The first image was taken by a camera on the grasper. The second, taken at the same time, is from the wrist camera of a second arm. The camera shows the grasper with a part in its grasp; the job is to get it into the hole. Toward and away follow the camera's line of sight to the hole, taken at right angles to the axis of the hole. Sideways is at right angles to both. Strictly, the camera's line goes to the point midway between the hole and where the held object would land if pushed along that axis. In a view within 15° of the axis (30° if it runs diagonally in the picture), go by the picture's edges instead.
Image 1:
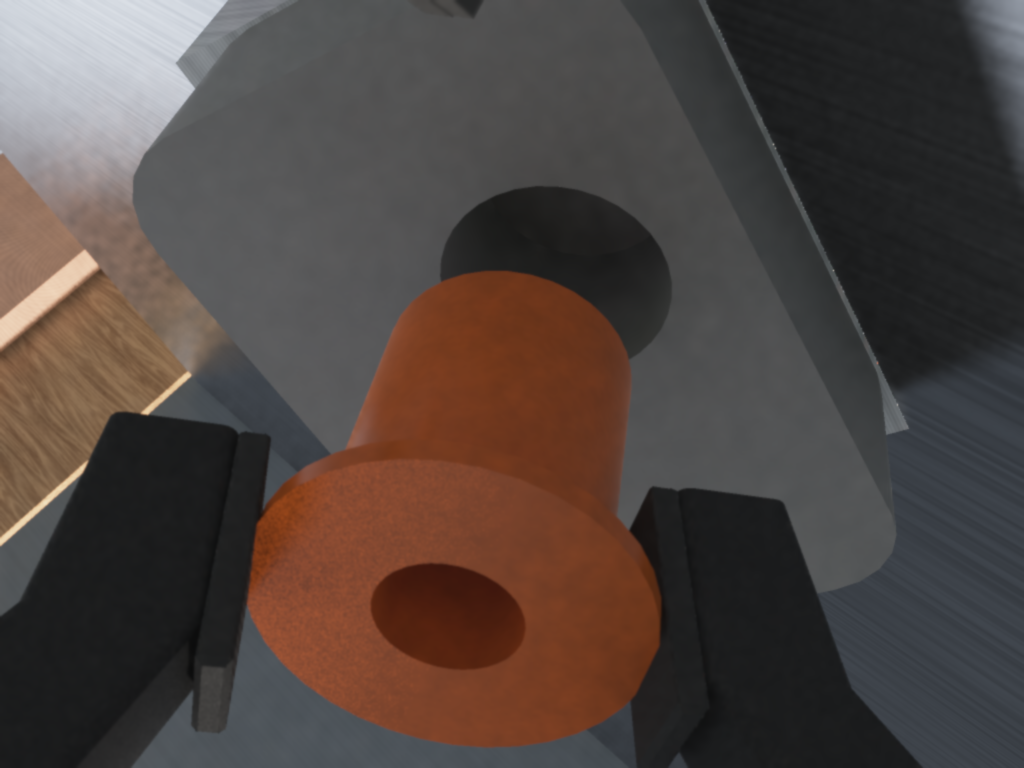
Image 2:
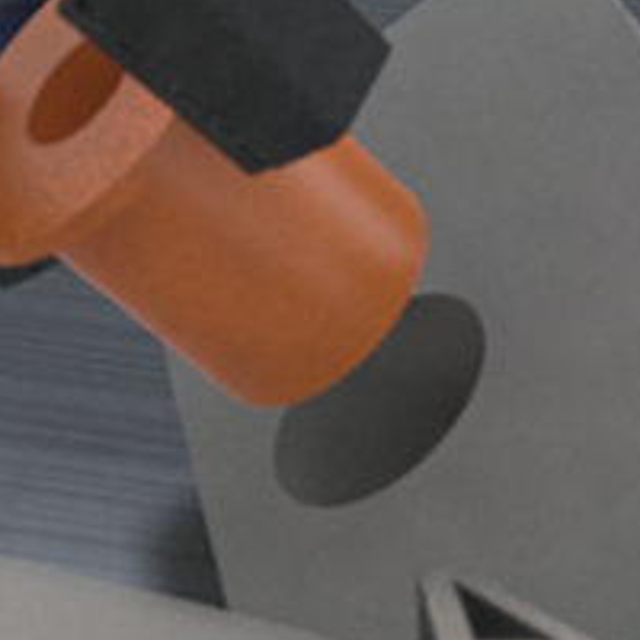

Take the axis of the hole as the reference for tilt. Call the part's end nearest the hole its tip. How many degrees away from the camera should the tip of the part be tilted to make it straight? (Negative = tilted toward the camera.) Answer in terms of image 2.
-2°
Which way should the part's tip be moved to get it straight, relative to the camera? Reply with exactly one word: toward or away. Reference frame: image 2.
toward
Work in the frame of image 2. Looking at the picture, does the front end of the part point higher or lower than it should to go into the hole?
higher
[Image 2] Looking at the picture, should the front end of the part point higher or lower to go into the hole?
lower
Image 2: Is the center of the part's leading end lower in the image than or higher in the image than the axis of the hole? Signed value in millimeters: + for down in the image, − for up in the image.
-3
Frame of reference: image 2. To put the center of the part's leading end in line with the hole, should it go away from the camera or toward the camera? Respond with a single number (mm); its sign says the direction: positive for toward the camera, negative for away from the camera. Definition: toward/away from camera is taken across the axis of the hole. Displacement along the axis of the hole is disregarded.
-1
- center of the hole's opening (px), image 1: [554, 286]
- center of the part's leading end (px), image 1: [508, 375]
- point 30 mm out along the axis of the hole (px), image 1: [503, 509]
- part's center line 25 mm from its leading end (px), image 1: [458, 574]
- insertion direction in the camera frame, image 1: [0.16, -0.66, 0.74]
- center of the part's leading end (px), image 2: [319, 293]
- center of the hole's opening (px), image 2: [376, 398]
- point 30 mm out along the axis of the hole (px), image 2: [156, 183]
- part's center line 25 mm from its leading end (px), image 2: [117, 119]
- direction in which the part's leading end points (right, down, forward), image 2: [0.64, 0.53, 0.56]
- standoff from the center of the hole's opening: 12 mm
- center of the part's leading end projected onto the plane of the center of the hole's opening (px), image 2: [403, 377]
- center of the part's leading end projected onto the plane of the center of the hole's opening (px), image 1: [528, 296]
